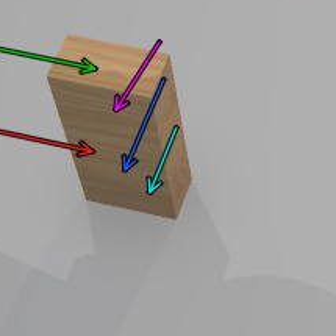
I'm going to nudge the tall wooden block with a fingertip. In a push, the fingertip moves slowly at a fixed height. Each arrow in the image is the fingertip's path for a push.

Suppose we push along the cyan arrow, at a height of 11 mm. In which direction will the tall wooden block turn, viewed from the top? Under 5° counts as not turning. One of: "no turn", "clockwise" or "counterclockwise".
clockwise
